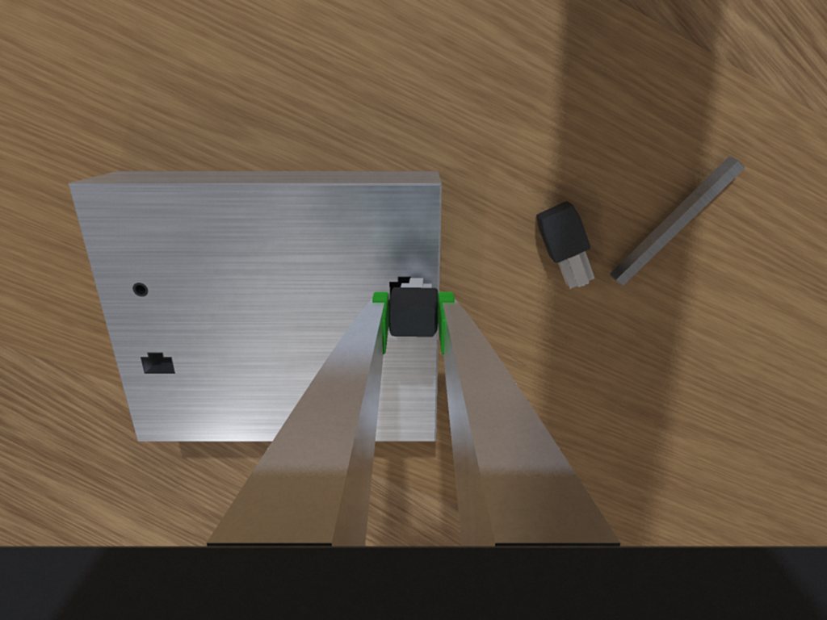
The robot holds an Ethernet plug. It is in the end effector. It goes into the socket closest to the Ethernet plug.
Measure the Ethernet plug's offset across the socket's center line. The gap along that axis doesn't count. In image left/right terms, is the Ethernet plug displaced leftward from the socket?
No

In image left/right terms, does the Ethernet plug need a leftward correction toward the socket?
Yes

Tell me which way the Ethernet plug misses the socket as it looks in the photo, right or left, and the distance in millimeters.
Right, 4.9 millimeters

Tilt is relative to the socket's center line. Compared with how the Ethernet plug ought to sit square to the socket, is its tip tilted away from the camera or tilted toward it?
Away from the camera

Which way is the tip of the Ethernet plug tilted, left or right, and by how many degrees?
Right, 3 degrees

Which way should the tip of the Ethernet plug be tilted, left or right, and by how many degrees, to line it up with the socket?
Left, 3 degrees
